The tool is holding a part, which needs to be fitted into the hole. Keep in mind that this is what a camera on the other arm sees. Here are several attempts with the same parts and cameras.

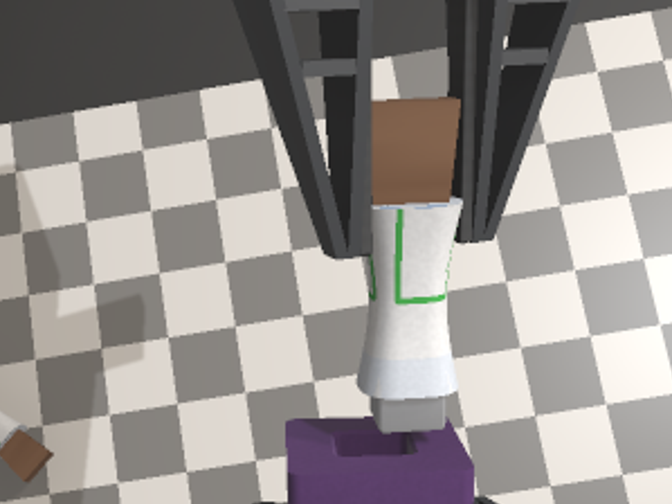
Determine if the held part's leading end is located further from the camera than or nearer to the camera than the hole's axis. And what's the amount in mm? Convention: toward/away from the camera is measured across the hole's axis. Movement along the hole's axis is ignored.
further, 2 mm

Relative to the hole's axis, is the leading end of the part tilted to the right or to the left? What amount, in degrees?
left, 0.4 degrees

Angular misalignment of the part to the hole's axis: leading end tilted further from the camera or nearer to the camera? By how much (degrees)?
further, 4.3 degrees

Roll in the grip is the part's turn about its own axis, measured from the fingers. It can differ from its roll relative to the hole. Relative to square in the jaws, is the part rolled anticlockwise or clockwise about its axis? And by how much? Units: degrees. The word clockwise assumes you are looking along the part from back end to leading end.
clockwise, 18.4 degrees

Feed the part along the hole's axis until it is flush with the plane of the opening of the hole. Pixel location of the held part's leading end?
x=406, y=437

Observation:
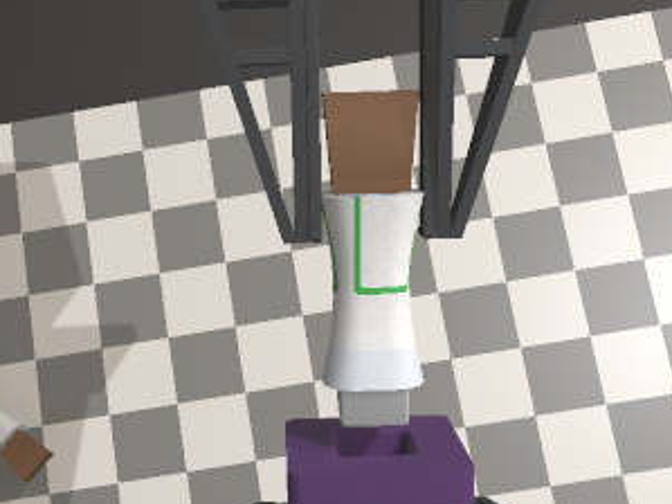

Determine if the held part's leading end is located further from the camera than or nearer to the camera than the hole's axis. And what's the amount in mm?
0 mm

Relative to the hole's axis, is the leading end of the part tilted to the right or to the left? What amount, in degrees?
0.0 degrees

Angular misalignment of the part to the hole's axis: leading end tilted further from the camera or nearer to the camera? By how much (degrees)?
0.0 degrees

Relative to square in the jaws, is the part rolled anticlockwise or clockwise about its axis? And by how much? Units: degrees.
0.0 degrees

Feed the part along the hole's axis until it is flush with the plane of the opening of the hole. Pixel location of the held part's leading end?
x=372, y=442

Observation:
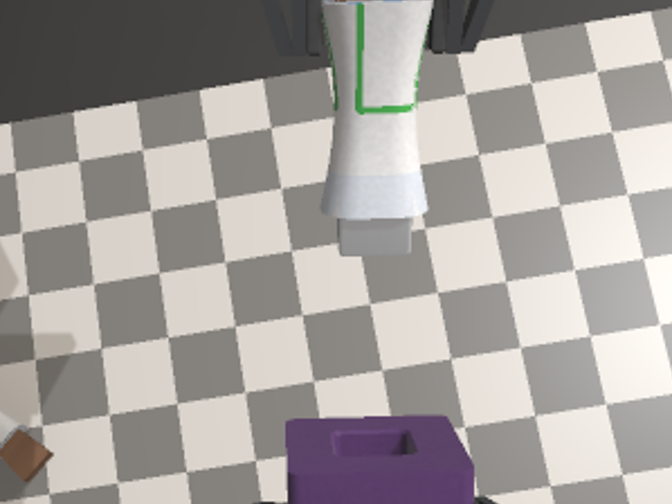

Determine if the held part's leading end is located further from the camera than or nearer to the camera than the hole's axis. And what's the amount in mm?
nearer, 2 mm

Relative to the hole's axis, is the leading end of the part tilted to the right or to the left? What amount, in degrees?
left, 1.1 degrees

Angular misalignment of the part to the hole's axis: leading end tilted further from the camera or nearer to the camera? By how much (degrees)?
further, 9.3 degrees

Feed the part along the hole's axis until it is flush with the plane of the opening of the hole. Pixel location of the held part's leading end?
x=375, y=445

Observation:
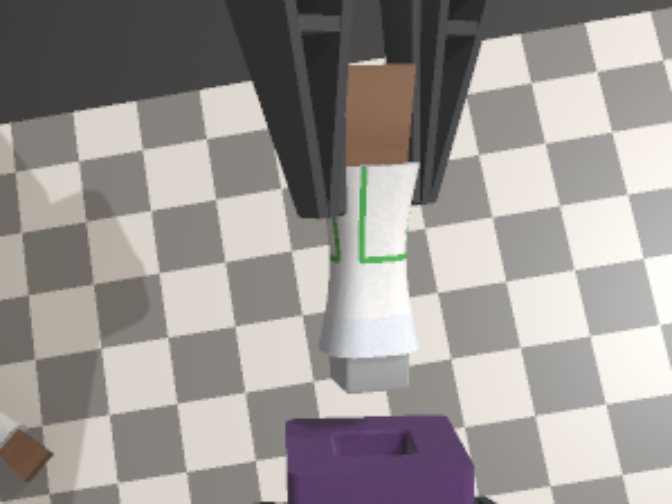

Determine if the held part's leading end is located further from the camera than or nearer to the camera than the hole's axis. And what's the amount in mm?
further, 5 mm

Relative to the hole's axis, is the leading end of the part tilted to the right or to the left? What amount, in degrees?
right, 0.1 degrees

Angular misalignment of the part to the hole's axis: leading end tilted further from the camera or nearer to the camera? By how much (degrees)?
further, 0.3 degrees

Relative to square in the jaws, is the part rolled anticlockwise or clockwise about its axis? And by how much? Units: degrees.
clockwise, 29.8 degrees

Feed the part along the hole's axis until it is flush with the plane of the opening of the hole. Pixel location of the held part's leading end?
x=369, y=431

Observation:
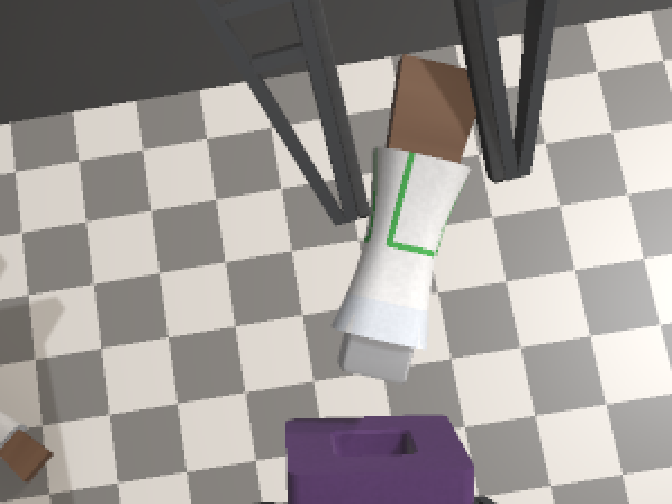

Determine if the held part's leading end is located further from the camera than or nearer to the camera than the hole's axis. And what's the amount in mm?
further, 5 mm

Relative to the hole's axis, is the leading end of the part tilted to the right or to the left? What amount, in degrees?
left, 13.8 degrees

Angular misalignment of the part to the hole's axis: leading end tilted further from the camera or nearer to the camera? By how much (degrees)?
nearer, 8.8 degrees

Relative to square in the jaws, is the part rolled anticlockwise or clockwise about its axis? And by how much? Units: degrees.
anticlockwise, 3.7 degrees

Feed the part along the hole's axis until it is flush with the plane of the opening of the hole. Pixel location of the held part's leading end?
x=370, y=431

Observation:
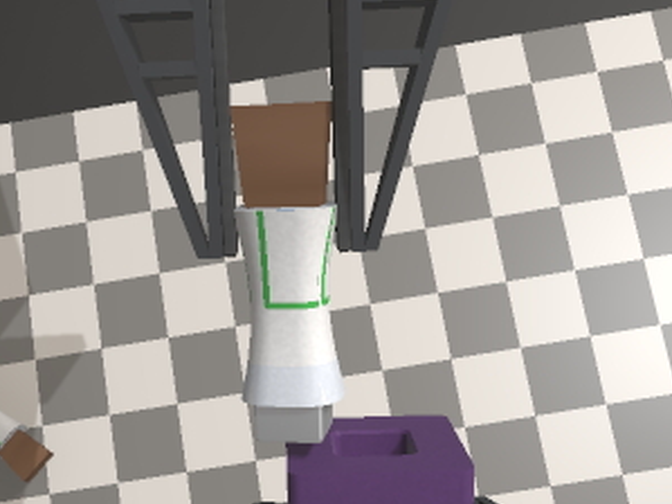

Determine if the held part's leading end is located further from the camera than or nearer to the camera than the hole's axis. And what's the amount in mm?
nearer, 3 mm

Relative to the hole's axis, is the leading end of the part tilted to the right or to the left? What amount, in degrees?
right, 0.7 degrees

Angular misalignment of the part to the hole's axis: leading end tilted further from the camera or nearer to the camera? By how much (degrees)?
0.0 degrees

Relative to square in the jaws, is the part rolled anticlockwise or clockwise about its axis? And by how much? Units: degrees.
clockwise, 11.9 degrees

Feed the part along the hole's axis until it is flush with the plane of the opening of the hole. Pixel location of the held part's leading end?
x=295, y=450

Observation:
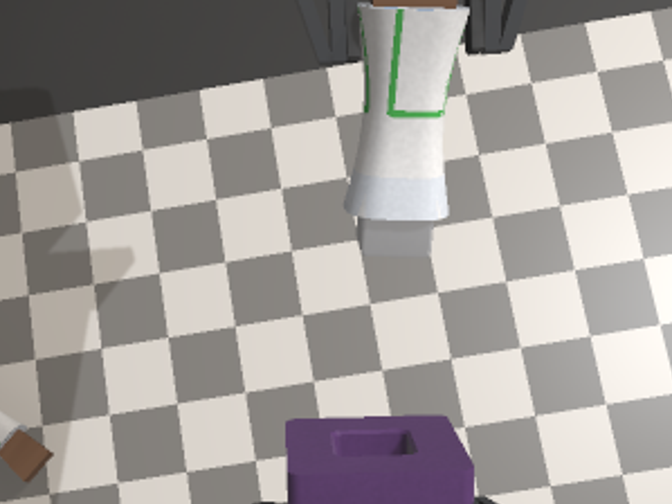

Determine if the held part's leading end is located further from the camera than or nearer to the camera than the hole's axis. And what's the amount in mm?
further, 2 mm

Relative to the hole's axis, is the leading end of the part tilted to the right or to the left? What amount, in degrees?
left, 4.7 degrees

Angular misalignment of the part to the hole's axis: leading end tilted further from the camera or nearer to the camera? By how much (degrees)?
further, 9.0 degrees

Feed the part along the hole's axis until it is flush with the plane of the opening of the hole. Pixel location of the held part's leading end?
x=393, y=438

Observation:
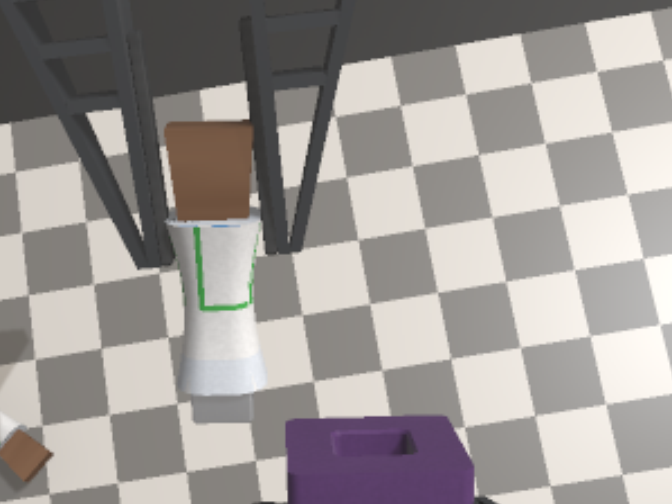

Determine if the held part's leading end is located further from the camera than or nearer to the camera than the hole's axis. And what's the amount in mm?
further, 15 mm

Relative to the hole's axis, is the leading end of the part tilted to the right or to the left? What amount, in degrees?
left, 0.4 degrees

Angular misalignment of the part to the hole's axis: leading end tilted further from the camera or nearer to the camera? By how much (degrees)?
further, 9.6 degrees

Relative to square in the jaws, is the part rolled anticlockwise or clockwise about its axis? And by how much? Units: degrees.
clockwise, 0.5 degrees

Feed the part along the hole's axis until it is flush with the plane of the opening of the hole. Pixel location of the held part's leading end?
x=224, y=415
